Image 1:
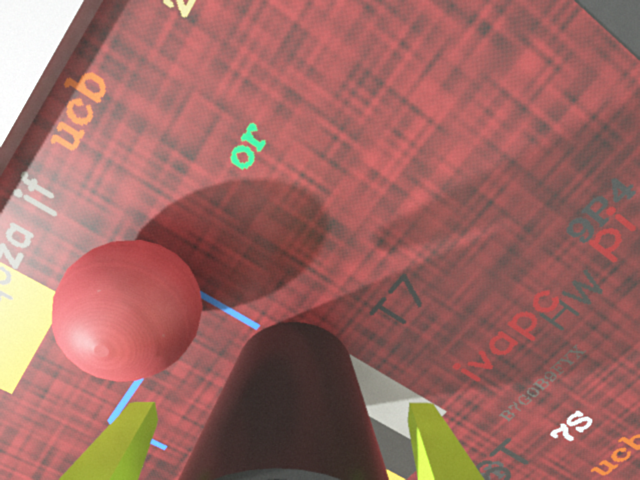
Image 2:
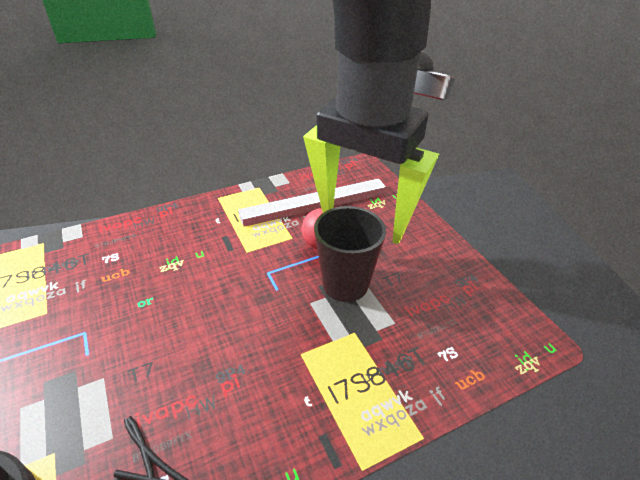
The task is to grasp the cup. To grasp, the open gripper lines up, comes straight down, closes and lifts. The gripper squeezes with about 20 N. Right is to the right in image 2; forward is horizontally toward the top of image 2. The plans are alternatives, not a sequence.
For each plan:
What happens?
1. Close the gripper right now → It slips out as the fingers close.
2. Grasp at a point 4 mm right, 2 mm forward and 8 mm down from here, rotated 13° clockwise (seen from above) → A finger catches its edge, and pushes it aside.
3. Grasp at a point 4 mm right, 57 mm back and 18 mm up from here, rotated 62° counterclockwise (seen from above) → It slips out as the fingers close.
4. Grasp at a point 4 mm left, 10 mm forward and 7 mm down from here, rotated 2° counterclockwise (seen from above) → It slips out as the fingers close.
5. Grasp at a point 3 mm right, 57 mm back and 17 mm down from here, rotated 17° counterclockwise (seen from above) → A finger hits the cup on the way in.
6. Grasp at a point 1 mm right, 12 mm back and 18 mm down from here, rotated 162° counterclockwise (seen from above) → It's held firmly, and lifts cleanly.
